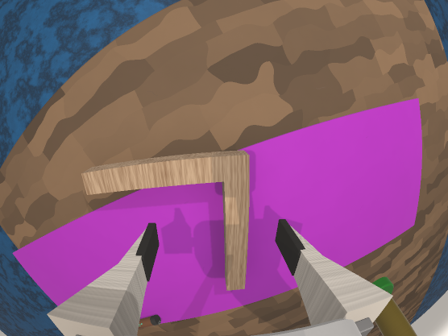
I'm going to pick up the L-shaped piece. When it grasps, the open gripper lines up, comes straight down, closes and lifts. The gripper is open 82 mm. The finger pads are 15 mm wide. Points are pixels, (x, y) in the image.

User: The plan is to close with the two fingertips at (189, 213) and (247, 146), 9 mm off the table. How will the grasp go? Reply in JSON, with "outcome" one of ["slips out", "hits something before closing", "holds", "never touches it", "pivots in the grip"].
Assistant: {"outcome": "holds"}
